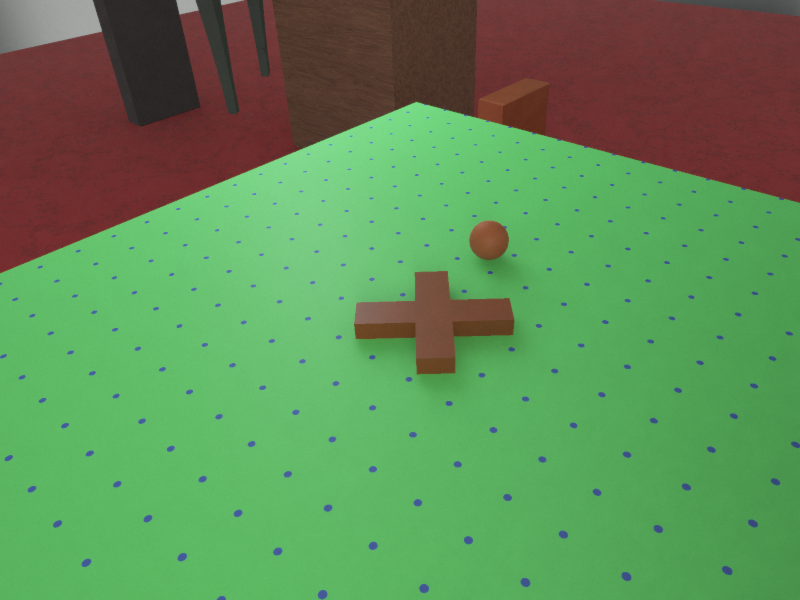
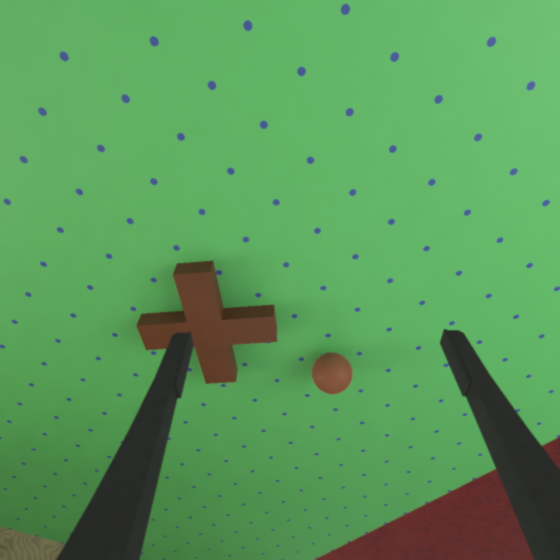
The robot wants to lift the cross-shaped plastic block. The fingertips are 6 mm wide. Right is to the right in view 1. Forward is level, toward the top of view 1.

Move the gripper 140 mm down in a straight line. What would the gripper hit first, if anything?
Nothing
